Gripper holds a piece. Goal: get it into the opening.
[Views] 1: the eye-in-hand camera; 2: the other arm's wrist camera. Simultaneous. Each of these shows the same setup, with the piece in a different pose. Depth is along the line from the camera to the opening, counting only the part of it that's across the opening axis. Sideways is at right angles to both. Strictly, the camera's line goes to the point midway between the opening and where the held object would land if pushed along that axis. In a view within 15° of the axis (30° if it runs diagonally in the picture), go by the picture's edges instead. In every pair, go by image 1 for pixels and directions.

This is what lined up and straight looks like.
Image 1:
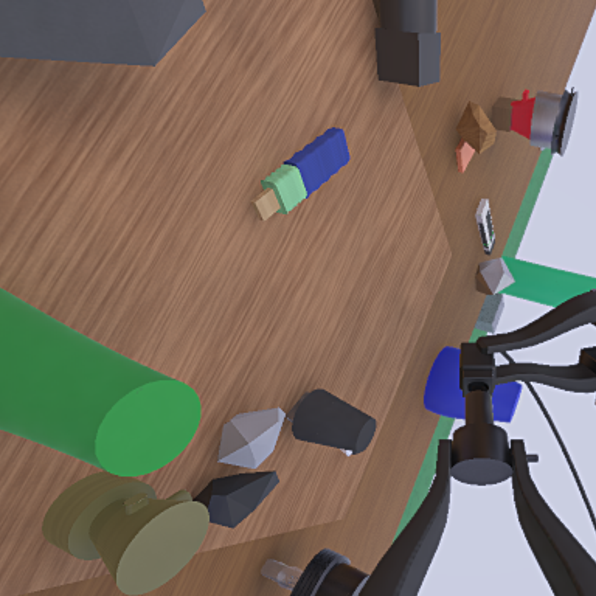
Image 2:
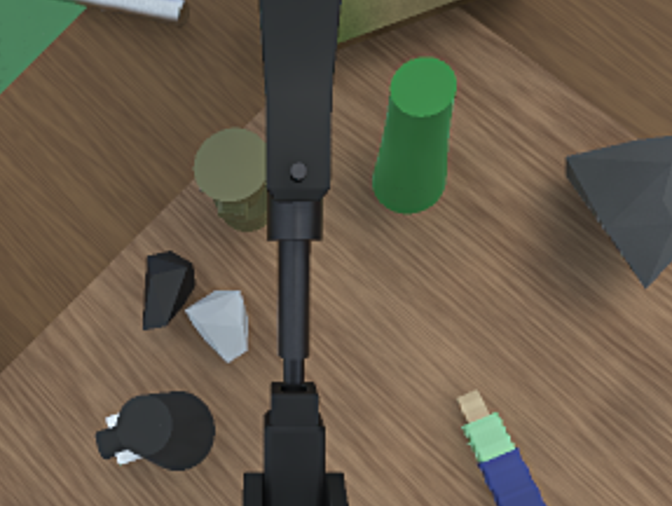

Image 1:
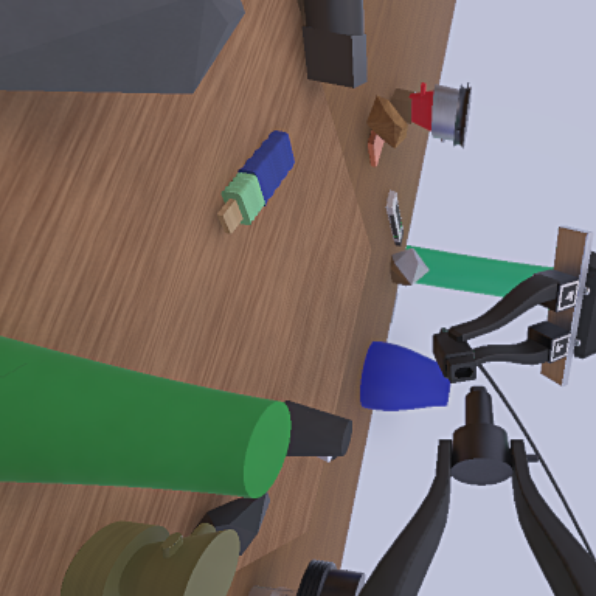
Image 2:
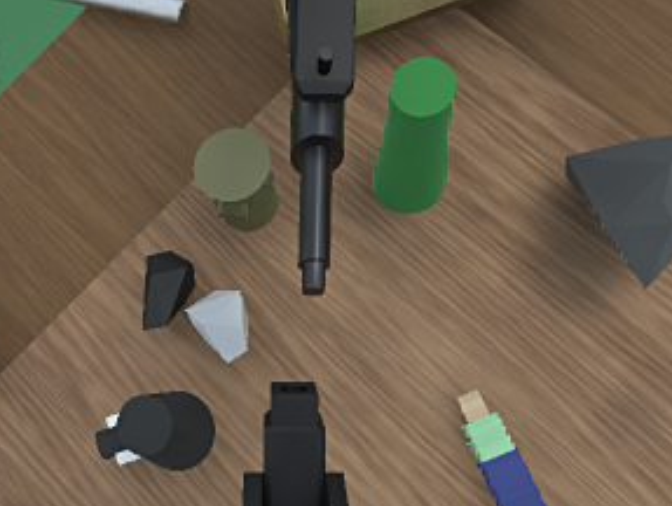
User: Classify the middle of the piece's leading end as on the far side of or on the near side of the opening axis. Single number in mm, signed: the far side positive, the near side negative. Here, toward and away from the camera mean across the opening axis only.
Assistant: -3.7
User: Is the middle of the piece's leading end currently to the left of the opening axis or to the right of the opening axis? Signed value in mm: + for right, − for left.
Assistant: 1.7
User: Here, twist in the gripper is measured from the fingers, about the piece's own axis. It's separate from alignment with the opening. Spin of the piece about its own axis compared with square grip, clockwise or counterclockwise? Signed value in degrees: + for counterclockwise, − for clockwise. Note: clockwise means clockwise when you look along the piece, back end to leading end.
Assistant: 0.0

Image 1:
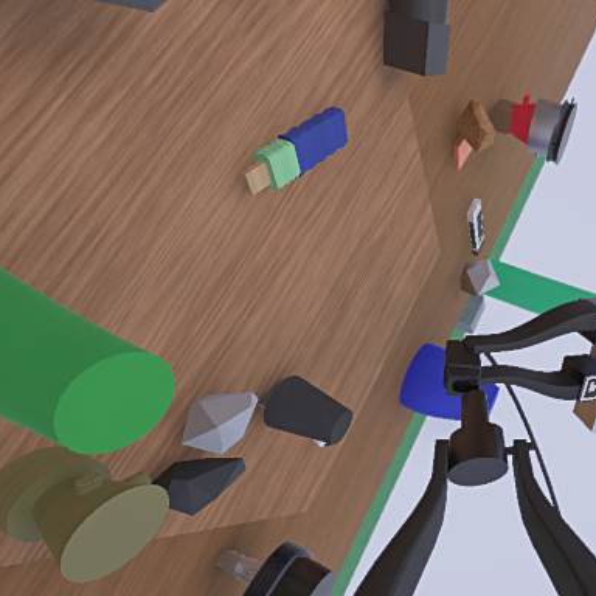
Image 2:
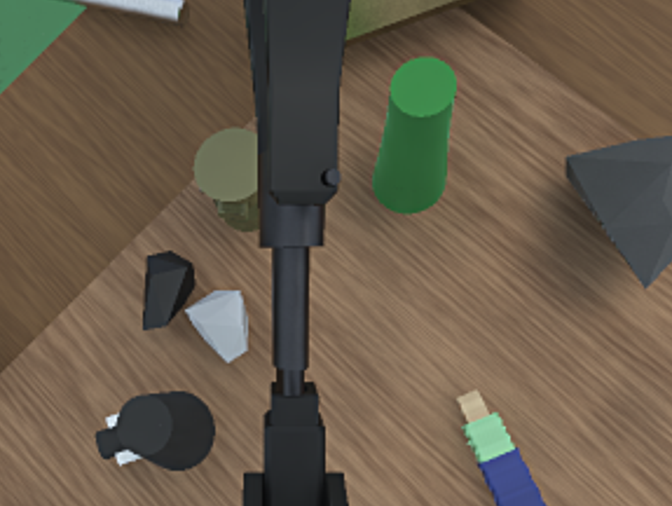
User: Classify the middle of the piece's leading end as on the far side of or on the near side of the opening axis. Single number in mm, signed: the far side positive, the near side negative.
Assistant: 1.5
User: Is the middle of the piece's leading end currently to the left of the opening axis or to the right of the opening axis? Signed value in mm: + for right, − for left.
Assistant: 4.6
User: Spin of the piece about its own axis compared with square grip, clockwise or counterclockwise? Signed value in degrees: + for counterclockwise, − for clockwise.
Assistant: 15.2

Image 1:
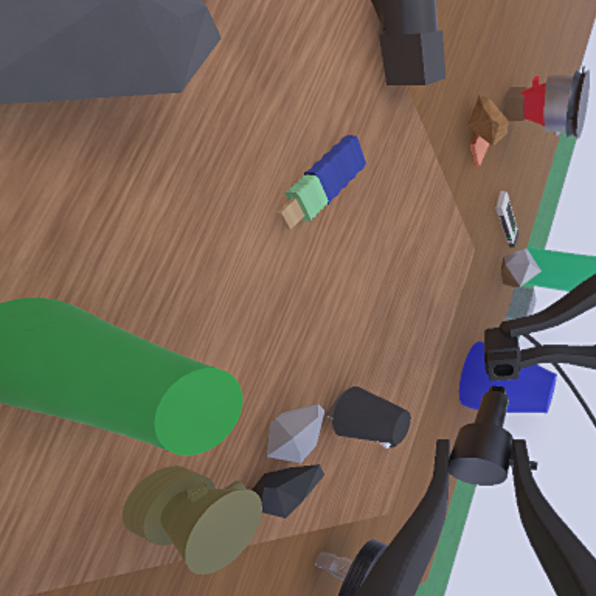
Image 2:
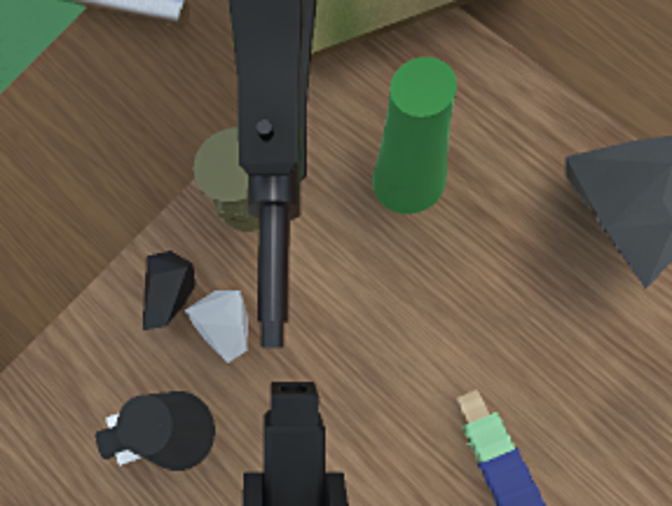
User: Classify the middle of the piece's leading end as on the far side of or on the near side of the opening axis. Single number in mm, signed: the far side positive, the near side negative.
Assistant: 4.6
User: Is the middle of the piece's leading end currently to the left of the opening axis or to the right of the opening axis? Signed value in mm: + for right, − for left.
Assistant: -2.8
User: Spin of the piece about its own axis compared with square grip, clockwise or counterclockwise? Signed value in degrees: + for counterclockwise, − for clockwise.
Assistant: 0.0

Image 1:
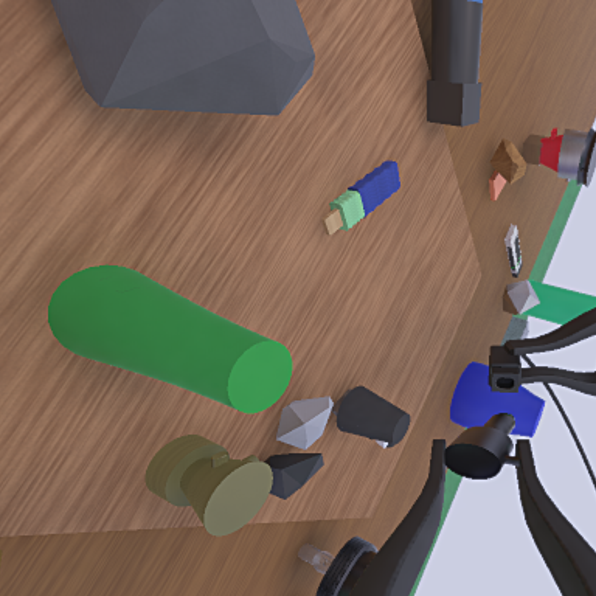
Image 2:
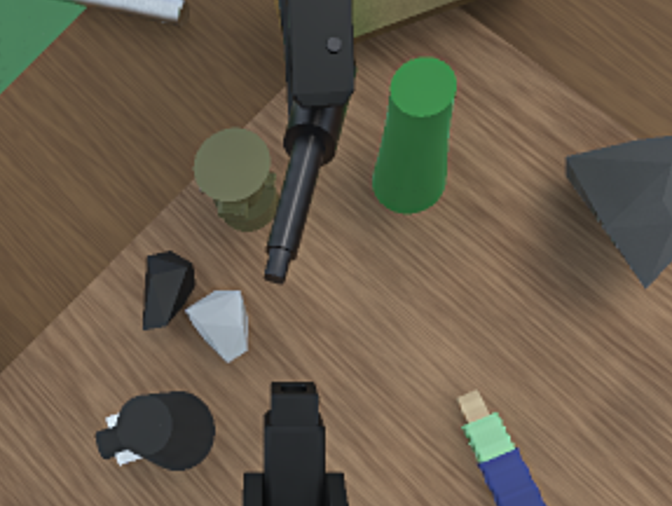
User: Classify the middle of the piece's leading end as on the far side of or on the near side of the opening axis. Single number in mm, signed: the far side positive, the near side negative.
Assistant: 4.2
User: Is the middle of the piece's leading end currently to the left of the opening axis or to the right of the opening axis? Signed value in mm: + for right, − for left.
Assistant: -0.3
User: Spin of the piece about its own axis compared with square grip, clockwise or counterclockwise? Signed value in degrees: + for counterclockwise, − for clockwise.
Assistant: -3.3

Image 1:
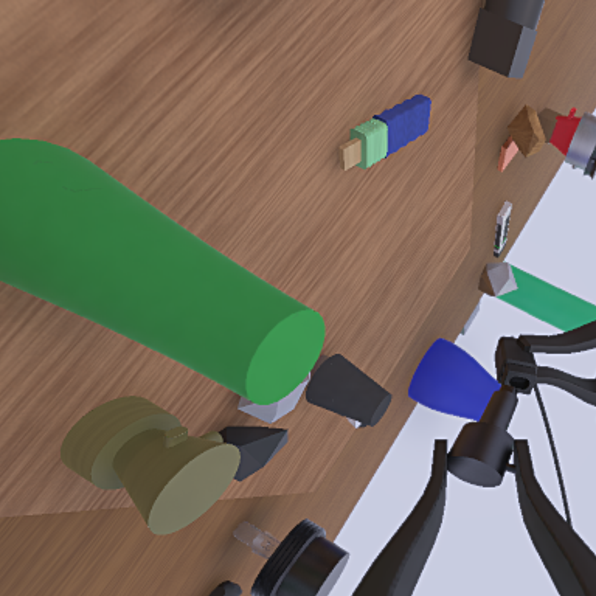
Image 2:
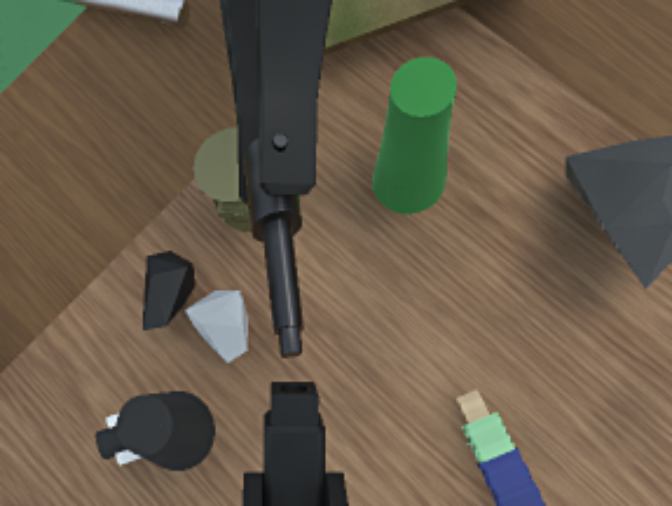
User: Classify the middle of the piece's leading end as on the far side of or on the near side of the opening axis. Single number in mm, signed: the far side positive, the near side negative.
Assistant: -1.9
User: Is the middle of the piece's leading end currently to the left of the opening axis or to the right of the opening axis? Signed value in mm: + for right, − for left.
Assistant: -4.7
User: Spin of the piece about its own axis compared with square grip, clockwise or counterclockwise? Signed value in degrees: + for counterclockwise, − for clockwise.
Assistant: -5.3
